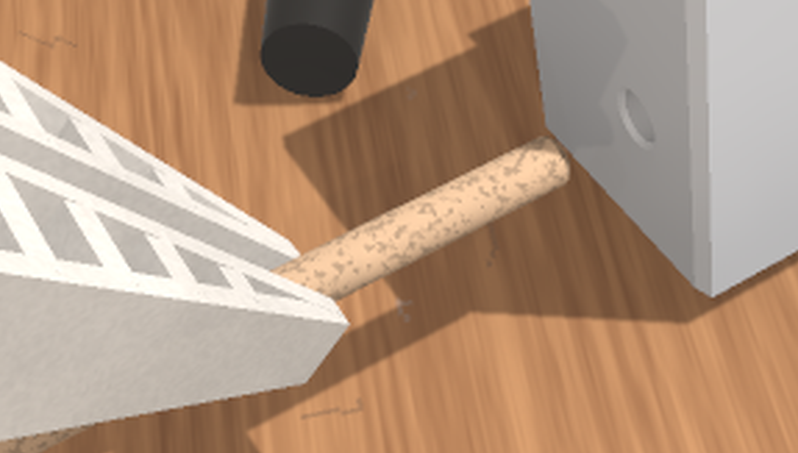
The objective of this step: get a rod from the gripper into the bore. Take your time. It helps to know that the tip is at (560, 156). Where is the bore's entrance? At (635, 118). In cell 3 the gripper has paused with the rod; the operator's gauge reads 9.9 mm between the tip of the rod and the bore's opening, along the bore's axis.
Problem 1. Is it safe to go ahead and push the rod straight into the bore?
Yes. It's lined up and straight, so push it straight in.
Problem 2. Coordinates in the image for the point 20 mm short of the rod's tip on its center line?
(400, 237)
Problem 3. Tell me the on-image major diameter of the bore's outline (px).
57
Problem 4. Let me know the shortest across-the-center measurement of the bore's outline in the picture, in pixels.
21
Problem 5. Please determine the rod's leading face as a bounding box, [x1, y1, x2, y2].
[550, 139, 570, 173]
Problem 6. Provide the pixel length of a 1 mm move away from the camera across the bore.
3.3
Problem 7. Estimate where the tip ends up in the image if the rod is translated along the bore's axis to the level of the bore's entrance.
(636, 118)
